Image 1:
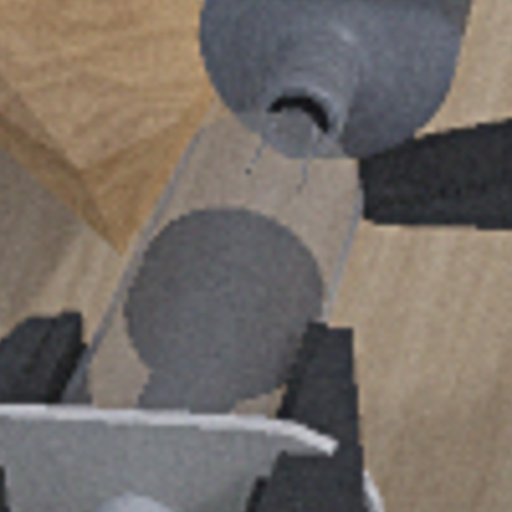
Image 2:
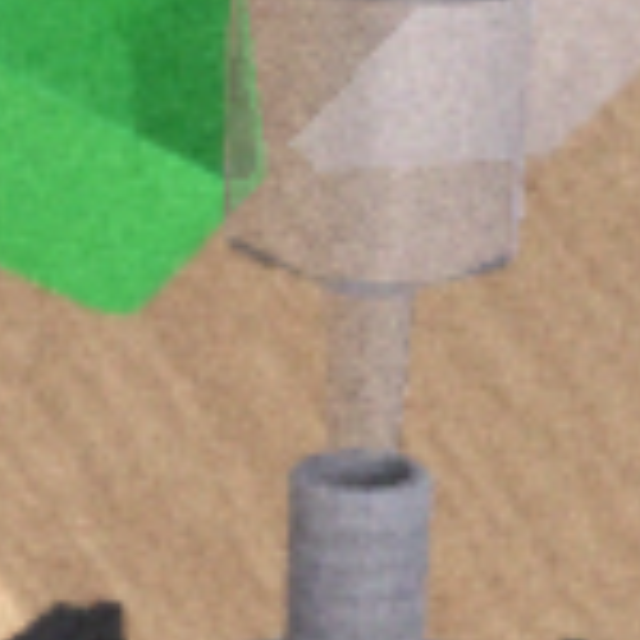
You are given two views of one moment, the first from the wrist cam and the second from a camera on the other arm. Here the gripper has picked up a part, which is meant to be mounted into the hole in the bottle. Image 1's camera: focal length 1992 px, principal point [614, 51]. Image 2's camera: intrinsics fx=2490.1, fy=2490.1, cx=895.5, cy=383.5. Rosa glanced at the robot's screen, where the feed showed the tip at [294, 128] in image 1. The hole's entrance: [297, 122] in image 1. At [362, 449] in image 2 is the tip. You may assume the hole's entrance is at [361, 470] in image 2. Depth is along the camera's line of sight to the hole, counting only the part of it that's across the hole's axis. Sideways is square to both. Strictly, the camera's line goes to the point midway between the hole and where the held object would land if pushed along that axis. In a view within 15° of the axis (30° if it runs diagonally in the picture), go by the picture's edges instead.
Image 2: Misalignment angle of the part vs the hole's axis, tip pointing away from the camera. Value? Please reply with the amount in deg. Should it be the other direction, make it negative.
0
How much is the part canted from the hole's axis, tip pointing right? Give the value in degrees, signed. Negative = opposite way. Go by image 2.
0
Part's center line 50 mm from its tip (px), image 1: [186, 403]
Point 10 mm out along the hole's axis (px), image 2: [368, 327]
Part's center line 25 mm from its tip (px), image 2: [379, 81]
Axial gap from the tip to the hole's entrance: 1 mm
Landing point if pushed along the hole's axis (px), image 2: [361, 470]
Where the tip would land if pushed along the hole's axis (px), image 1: [297, 122]
